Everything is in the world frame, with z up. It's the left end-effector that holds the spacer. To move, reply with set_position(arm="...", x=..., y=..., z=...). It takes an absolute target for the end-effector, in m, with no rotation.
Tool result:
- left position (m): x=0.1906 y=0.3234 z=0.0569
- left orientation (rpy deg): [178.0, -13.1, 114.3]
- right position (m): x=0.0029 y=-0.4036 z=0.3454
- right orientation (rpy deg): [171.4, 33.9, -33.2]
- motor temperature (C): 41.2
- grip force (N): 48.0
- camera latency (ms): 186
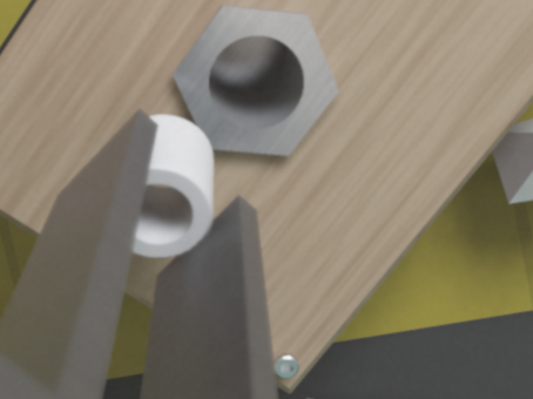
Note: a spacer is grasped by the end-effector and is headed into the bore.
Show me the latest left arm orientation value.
[178.0, -13.1, 114.3]
